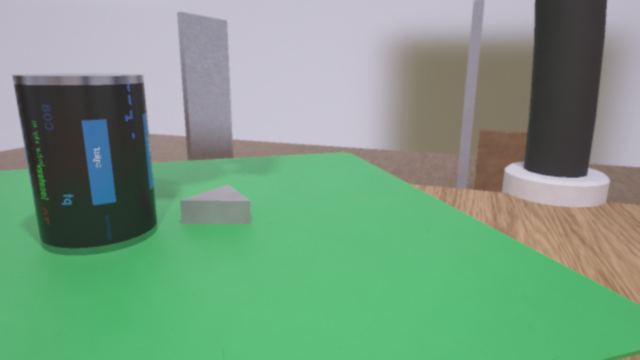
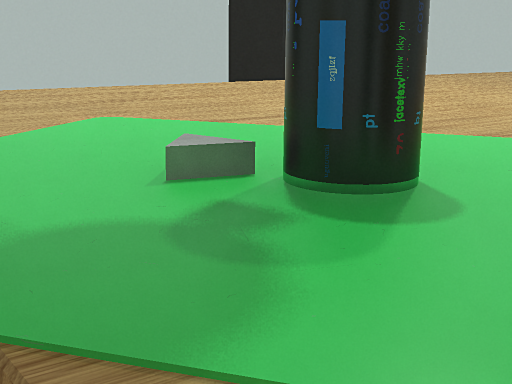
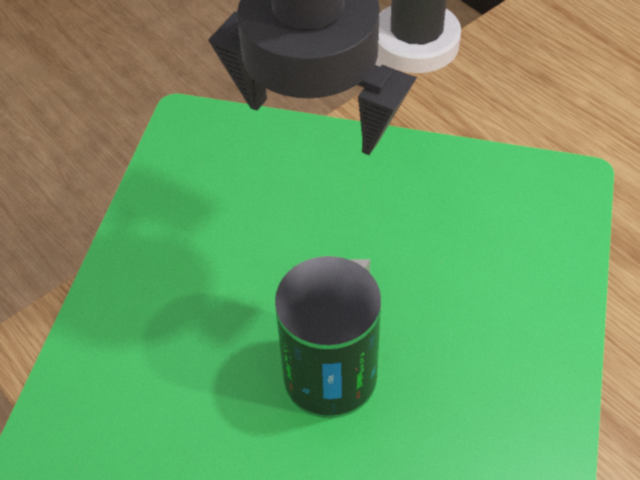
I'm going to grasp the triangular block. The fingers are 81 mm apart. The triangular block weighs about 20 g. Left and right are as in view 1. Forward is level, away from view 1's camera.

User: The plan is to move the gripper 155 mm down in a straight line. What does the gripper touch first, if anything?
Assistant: Nothing
